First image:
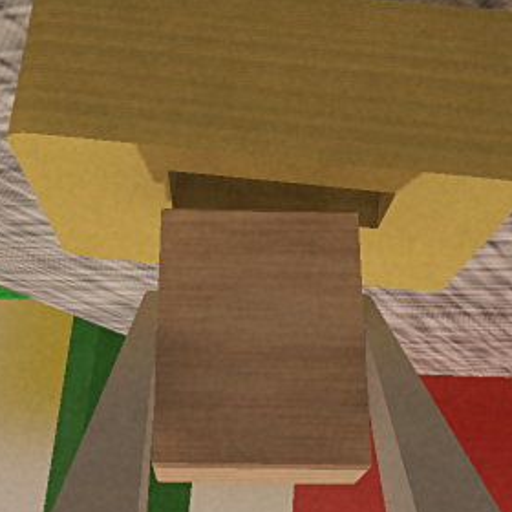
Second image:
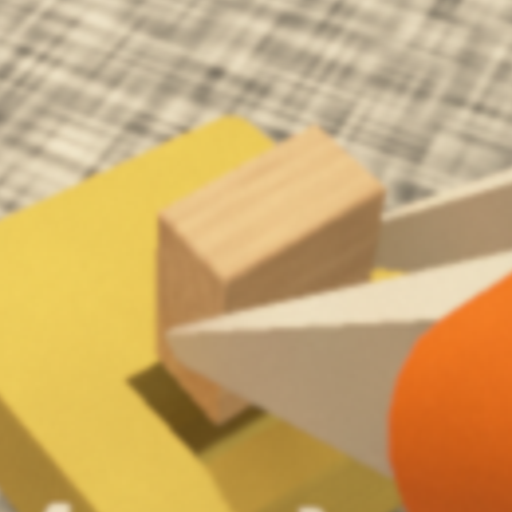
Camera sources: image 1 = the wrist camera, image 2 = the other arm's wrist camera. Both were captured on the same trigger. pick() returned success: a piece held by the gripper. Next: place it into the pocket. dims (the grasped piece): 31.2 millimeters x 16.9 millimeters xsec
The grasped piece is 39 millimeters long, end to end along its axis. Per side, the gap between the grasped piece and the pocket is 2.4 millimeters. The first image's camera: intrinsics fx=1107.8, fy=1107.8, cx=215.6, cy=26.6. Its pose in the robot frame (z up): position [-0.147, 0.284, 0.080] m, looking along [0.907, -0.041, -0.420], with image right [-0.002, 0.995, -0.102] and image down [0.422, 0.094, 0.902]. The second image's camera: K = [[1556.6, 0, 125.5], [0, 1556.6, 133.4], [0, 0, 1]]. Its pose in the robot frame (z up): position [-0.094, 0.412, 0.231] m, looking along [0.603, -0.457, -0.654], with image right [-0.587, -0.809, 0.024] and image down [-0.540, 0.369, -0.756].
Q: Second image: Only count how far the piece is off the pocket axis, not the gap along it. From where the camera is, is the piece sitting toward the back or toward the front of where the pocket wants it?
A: back

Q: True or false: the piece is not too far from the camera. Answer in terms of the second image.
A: False

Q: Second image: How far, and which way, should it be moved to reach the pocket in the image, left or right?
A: 1.6 mm left

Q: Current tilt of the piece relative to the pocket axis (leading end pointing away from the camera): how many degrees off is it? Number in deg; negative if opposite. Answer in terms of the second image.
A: 7

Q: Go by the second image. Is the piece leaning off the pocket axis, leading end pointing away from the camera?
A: Yes

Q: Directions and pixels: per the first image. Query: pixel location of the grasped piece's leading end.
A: [257, 225]

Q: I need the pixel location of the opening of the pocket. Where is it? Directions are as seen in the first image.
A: [277, 201]

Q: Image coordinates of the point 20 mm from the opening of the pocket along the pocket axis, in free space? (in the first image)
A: [267, 323]

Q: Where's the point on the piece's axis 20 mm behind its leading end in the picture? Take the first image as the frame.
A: [258, 348]

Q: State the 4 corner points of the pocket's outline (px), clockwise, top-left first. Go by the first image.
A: [167, 170], [396, 193], [377, 228], [172, 208]

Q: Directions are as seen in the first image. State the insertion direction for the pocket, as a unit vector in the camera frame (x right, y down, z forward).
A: [0.10, -0.90, 0.42]

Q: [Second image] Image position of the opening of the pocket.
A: [246, 373]

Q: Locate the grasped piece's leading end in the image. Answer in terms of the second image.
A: [259, 346]

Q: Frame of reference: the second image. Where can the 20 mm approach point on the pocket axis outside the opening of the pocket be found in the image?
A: [256, 292]

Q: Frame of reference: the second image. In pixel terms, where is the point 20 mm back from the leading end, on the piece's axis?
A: [266, 273]

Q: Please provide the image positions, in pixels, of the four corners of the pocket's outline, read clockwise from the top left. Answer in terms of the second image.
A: [123, 379], [285, 291], [368, 367], [203, 465]

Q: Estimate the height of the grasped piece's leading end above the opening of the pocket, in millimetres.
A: 4.3 mm

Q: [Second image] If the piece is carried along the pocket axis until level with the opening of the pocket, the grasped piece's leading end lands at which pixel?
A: [257, 362]

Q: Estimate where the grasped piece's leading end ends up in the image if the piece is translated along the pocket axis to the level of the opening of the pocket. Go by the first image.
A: [259, 200]
